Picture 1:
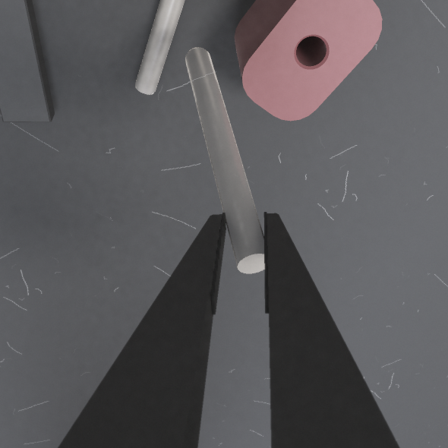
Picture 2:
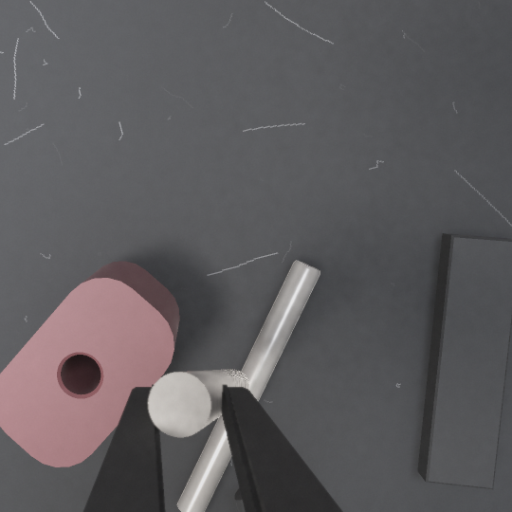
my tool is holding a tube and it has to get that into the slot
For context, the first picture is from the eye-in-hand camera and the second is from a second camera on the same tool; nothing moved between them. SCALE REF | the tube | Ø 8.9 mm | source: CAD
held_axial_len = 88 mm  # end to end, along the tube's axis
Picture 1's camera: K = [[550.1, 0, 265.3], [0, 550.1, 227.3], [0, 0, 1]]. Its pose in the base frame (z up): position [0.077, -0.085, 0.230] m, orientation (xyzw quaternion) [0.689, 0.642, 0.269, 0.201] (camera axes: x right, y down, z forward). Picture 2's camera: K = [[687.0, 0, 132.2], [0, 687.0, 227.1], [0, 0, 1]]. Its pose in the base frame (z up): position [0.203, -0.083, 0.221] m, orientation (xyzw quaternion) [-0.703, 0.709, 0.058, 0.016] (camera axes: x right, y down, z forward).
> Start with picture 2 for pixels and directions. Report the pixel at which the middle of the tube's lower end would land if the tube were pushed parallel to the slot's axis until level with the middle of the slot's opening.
[232, 384]
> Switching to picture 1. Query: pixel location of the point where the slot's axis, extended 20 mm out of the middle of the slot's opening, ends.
[322, 75]
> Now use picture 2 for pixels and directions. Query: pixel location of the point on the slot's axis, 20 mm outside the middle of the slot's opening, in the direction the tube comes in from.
[65, 398]
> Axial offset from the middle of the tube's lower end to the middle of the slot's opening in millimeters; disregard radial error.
1 mm
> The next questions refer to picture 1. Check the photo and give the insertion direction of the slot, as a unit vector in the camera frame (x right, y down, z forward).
[-0.11, -0.62, 0.77]
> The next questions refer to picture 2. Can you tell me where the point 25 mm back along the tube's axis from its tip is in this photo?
[223, 389]
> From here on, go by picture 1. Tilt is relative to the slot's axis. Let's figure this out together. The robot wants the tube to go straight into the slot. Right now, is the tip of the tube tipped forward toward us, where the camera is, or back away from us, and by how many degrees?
Forward toward us, 15.7 degrees.
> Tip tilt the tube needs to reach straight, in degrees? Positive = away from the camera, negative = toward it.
+15.7°
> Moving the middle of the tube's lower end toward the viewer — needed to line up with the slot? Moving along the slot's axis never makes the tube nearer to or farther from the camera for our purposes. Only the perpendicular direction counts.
no
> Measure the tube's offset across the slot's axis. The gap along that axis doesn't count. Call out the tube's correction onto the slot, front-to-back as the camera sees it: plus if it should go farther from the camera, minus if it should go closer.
+10 mm
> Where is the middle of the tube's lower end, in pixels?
[197, 57]
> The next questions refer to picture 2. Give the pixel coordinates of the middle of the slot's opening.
[80, 375]
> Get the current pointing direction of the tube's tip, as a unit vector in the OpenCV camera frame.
[0.22, 0.19, 0.96]
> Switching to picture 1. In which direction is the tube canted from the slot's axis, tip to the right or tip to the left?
left
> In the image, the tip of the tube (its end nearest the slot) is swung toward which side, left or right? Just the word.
left
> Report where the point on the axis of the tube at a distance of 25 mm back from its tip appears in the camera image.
[210, 103]
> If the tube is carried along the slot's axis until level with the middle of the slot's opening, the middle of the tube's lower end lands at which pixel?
[197, 55]
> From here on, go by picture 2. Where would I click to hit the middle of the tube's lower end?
[232, 386]
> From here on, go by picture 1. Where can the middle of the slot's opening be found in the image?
[311, 52]
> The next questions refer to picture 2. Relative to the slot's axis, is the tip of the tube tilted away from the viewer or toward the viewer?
away
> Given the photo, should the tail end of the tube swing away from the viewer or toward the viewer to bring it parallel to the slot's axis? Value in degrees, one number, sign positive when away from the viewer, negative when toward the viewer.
12.5
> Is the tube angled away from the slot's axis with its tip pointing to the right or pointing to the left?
right
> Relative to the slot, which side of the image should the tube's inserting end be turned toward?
Left
